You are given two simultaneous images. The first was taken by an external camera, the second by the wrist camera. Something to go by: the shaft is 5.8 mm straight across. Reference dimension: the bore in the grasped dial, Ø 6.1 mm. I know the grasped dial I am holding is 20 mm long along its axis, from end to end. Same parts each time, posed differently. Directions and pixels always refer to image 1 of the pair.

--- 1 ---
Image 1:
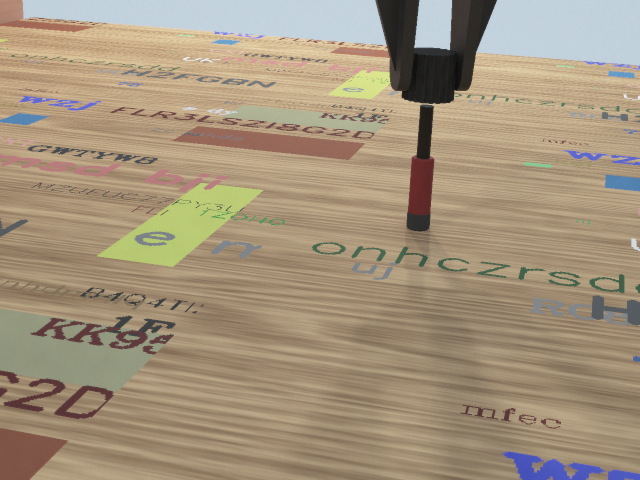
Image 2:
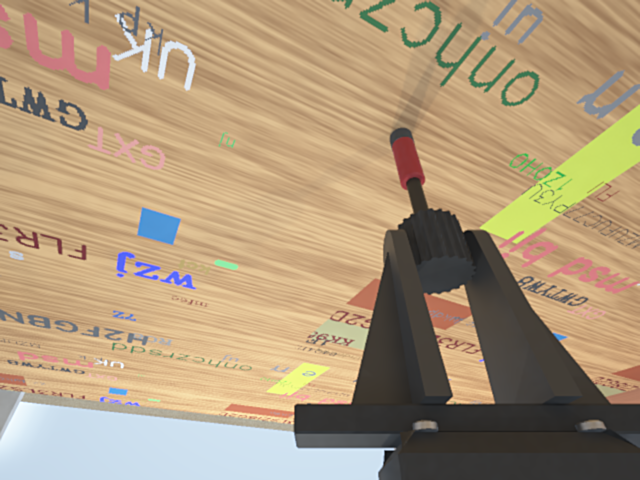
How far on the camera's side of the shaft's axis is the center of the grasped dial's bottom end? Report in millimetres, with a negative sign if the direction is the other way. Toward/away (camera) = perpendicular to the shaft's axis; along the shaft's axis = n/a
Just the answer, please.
0
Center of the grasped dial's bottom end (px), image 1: (427, 98)
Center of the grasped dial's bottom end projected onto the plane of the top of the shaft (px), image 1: (427, 105)

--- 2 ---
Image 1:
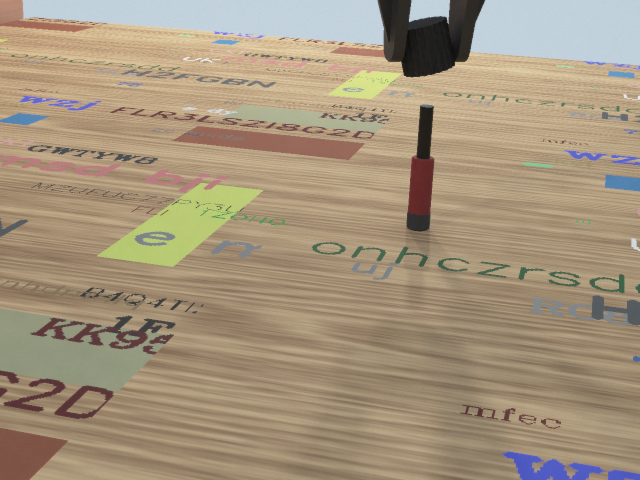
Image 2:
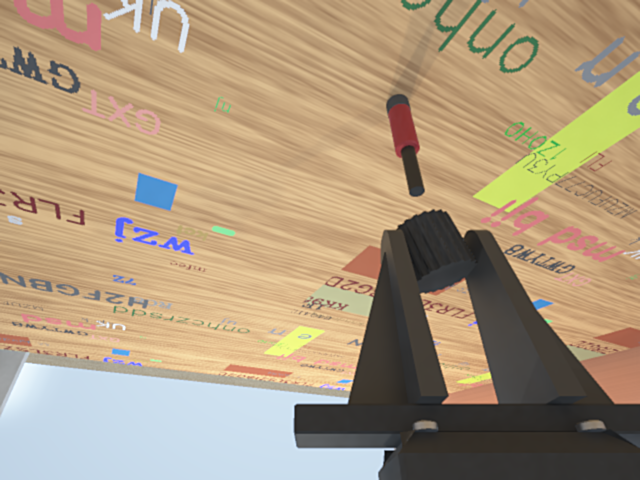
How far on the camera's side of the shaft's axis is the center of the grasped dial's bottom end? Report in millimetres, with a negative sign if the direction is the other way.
-3
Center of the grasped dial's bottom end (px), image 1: (429, 69)
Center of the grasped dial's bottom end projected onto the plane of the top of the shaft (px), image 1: (426, 104)

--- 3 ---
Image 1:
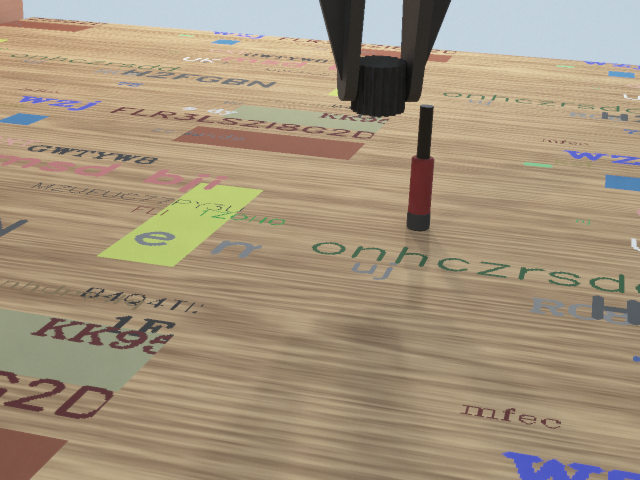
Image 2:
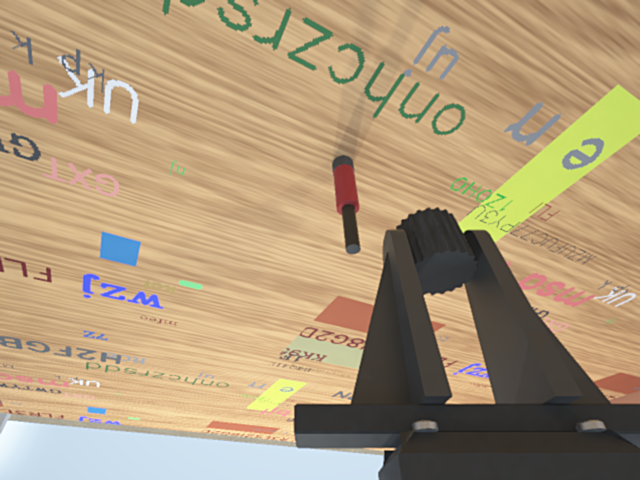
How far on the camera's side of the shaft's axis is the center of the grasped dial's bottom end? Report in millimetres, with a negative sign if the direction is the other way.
17
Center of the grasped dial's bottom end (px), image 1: (377, 109)
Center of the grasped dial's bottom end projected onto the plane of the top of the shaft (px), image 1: (377, 111)

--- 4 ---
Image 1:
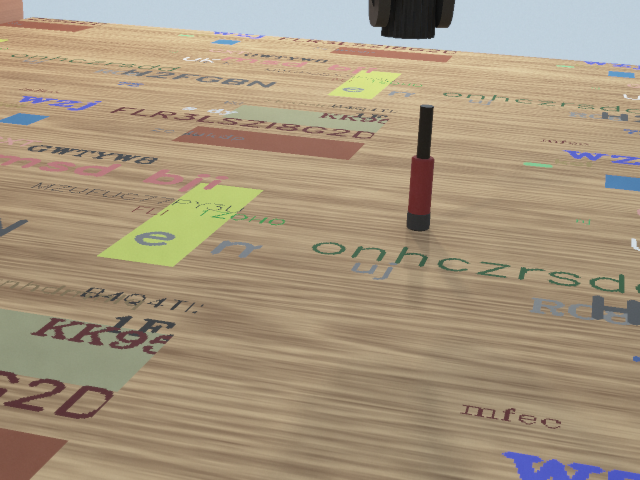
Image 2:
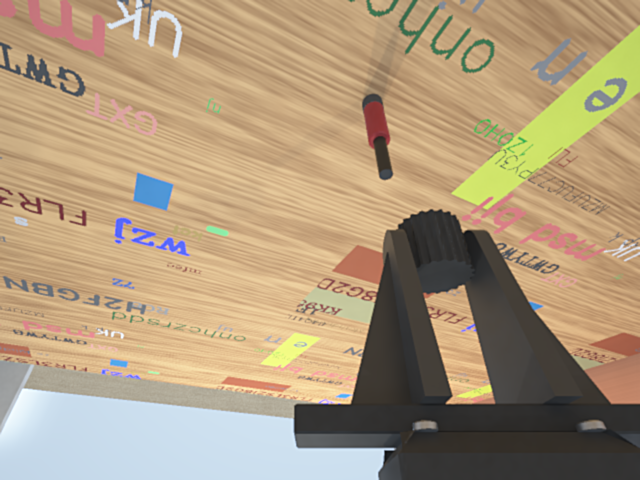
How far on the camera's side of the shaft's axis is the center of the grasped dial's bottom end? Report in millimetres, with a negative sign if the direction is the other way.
3
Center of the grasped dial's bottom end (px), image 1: (407, 36)
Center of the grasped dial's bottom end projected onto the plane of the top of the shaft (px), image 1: (403, 106)
